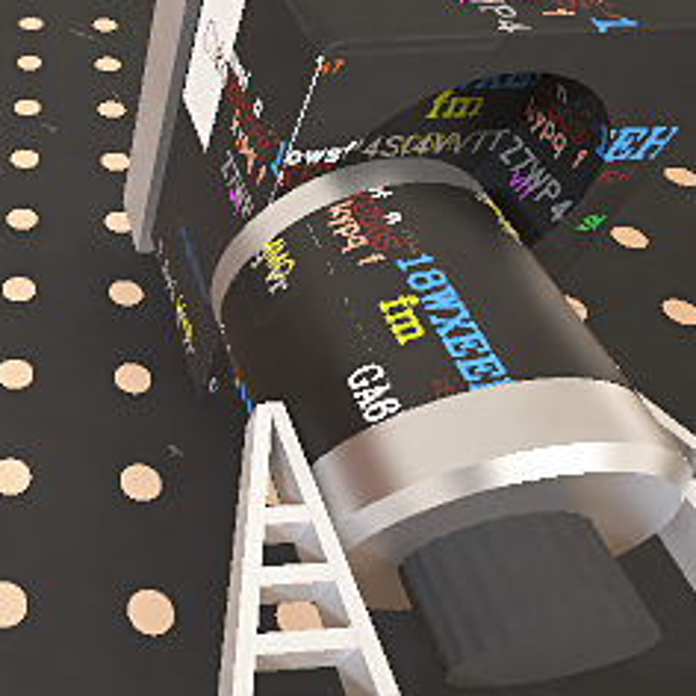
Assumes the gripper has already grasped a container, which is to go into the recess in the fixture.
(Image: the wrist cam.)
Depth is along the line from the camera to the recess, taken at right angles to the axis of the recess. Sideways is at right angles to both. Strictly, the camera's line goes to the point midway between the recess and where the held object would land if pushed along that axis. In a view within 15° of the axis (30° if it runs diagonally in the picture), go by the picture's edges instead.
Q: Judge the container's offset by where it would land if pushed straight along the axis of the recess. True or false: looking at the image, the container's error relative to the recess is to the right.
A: False

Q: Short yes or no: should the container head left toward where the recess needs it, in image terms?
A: No

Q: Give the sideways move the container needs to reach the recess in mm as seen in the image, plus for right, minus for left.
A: +15.9 mm
